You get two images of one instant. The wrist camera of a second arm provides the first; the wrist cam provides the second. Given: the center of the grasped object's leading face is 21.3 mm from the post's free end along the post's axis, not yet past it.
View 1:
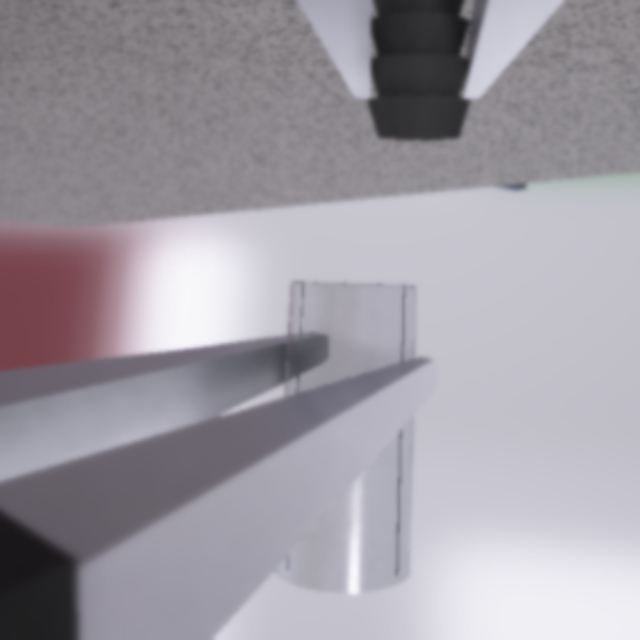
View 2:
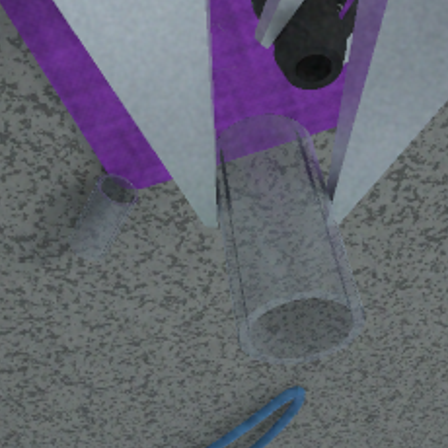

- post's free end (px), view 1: (418, 138)
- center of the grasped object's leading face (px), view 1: (353, 283)
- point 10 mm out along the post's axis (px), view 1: (418, 209)
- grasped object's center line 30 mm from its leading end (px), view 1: (345, 504)
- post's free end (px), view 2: (313, 68)
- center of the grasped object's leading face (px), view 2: (261, 153)
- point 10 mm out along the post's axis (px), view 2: (320, 104)
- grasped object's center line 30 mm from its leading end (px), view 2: (291, 285)
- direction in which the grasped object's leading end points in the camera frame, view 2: [-0.12, -0.72, 0.68]
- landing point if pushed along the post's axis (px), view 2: (252, 73)
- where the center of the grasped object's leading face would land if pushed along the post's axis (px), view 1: (355, 140)
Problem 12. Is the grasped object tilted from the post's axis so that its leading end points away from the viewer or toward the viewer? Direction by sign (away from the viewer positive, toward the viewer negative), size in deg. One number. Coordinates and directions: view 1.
7.5
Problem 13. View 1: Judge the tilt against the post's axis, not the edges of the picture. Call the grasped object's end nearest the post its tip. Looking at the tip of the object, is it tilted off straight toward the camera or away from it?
Away
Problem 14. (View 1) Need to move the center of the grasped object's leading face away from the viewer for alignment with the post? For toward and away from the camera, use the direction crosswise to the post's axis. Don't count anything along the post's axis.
no
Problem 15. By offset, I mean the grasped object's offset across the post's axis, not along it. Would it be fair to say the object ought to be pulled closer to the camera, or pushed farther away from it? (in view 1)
pulled
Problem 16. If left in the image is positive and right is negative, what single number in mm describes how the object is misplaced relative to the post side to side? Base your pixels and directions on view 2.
+12.2 mm
